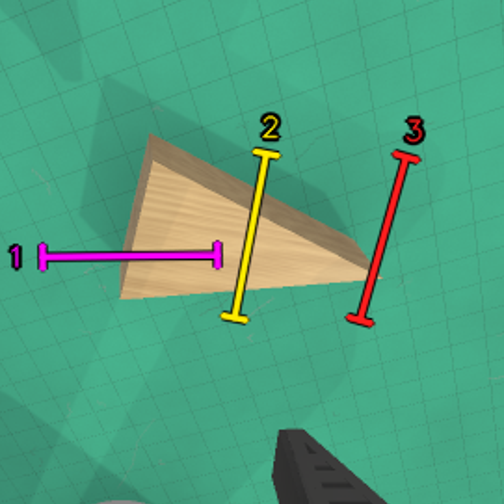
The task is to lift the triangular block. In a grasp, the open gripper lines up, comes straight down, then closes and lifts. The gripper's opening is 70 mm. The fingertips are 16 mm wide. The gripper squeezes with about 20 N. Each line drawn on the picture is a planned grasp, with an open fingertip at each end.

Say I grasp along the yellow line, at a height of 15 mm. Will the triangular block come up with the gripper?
Yes
